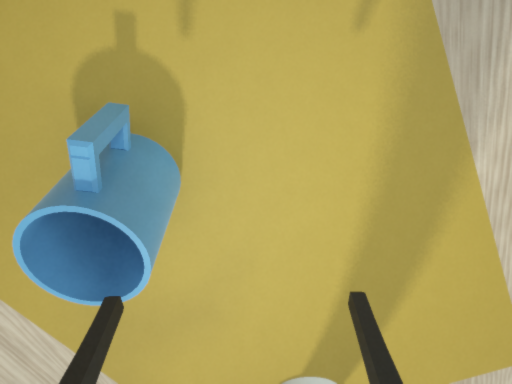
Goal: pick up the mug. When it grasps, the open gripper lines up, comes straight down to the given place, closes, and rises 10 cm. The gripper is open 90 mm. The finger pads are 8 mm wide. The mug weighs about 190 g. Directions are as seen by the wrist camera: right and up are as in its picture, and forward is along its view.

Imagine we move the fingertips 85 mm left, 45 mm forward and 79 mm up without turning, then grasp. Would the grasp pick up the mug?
Yes

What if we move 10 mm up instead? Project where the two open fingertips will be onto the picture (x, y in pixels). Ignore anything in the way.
(121, 276) and (348, 272)

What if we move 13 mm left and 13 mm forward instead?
(102, 292) and (309, 288)

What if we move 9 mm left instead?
(98, 301) and (325, 297)

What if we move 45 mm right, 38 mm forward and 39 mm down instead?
(239, 355) and (418, 352)
